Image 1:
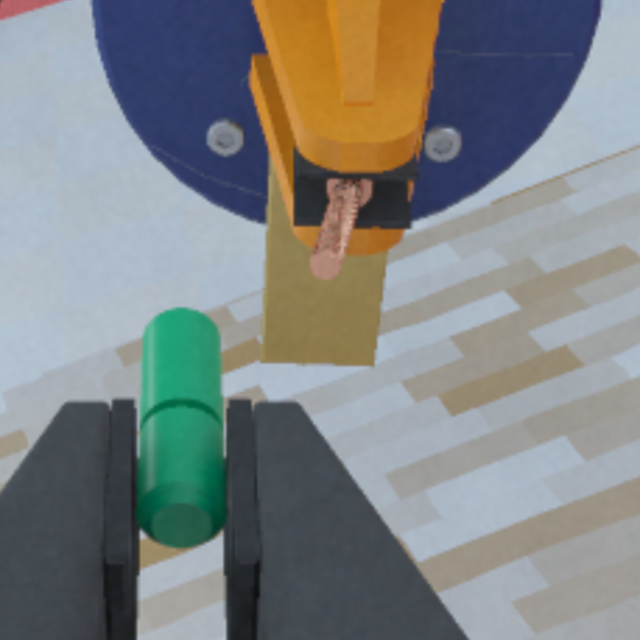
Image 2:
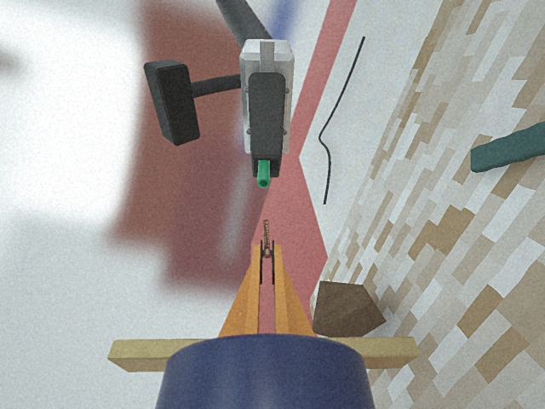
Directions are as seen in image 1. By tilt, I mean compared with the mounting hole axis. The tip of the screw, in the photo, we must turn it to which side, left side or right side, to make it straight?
right
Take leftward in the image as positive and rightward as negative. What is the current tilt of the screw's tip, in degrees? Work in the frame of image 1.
13°
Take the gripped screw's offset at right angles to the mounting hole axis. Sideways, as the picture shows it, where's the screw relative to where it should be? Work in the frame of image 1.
Too far right
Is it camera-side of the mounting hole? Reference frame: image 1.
No.
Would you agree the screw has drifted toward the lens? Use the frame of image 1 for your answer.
No
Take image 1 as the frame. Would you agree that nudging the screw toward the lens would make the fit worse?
No
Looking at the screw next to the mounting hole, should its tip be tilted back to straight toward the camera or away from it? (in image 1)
Its tip should be tilted back away from the camera.
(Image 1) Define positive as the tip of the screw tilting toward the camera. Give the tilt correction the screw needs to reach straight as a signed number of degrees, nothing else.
-4
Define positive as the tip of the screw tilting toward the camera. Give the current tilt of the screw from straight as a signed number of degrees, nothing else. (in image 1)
4
